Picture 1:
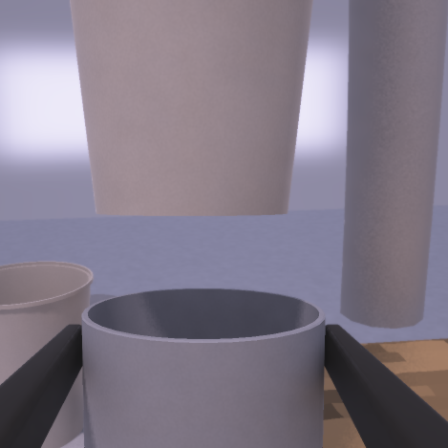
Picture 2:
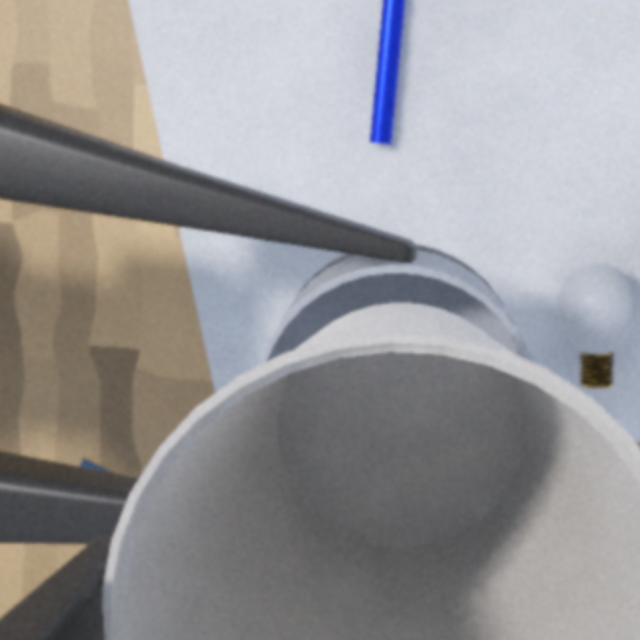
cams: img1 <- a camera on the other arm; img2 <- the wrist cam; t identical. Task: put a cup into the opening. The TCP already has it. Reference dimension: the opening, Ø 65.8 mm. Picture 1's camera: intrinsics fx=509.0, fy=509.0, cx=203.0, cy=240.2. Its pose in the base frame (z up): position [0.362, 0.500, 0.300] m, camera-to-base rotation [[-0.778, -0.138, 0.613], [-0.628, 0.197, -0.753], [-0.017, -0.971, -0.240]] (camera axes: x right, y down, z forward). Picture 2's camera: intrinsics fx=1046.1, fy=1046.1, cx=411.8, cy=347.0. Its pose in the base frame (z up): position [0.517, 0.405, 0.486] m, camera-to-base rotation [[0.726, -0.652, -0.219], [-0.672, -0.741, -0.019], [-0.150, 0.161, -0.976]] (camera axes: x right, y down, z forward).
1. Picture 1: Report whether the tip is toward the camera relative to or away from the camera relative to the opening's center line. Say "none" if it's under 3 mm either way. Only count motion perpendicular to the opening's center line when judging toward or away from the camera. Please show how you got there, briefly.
Picture 1: tip at (192, 213), opening at (203, 308)
Picture 2: tip at (401, 429), opening at (396, 409)
Let g be the gap along the axis, d the offset away from picture 1's camera, and s the offset to the right in picture 1
s ≈ -3.2 mm
In picture 1 it looks 27.2 mm out along the axis: 0.98 g + 0.21 d = 27.2
In picture 2 it looks 1.1 mm across the axis (right is positive): 0.99 d - 0.11 s = 1.1
Solving: g = 27.6 mm, d = 0.8 mm
So: none
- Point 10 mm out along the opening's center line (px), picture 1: (203, 274)
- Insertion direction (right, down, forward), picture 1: [0.00, 1.00, 0.08]
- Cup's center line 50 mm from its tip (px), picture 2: (400, 513)
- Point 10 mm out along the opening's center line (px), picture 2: (396, 420)
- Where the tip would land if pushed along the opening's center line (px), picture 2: (401, 396)
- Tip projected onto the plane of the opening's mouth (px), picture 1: (192, 307)
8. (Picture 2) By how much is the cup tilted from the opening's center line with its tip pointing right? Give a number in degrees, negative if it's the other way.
0
